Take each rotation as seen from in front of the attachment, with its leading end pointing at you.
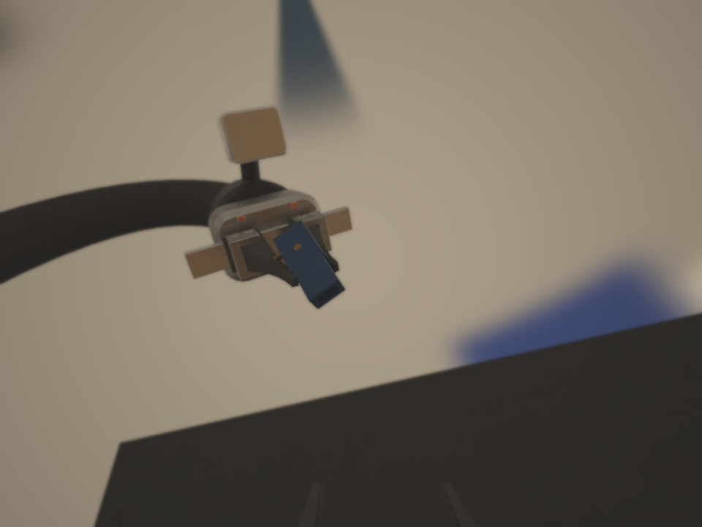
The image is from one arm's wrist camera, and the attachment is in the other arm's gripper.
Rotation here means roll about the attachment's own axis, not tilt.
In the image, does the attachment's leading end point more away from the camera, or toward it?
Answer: Toward
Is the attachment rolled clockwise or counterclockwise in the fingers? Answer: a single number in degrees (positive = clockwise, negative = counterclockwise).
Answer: -25
